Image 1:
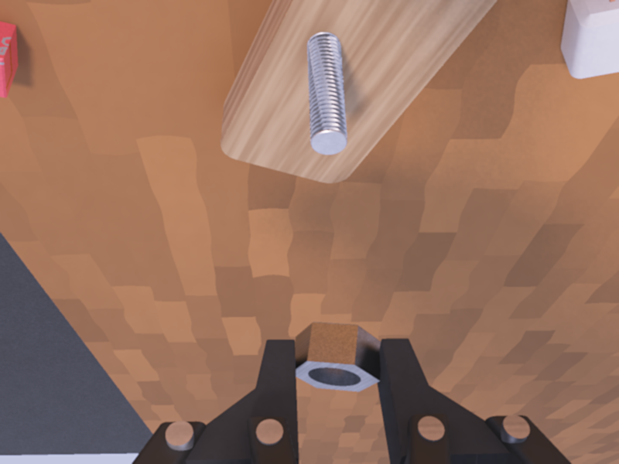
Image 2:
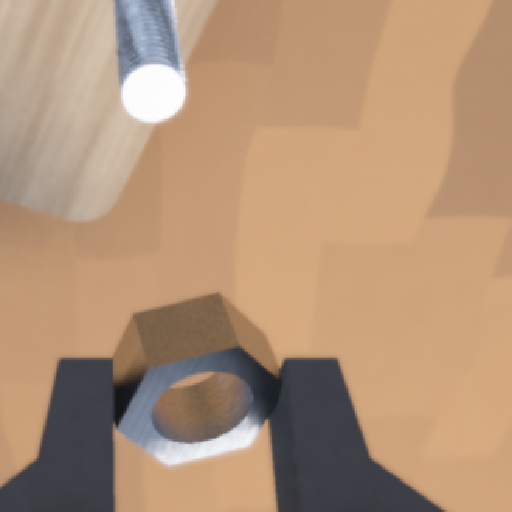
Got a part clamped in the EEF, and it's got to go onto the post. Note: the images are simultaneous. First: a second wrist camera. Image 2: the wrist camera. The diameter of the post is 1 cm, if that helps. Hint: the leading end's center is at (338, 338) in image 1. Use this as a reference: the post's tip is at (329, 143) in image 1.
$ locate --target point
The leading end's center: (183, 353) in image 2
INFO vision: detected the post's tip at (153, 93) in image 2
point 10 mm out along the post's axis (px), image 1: (330, 173)
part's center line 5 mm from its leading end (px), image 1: (336, 360)
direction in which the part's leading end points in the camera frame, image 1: [0.13, -0.84, 0.53]
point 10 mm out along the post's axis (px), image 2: (157, 130)
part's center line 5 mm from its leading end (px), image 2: (194, 385)
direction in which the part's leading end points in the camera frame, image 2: [-0.16, -0.72, 0.67]
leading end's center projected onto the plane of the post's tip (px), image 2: (154, 95)
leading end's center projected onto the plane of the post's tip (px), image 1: (328, 142)
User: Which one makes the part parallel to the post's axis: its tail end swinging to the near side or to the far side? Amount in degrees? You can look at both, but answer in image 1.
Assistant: far side, 1°
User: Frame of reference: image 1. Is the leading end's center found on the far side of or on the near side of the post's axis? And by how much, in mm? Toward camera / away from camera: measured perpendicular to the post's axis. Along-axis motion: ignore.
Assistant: near side, 0.4 mm
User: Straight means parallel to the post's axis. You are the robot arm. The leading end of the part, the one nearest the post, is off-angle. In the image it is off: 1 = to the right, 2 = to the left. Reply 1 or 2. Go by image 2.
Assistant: 2
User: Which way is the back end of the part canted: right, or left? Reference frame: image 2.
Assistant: It's canted right.
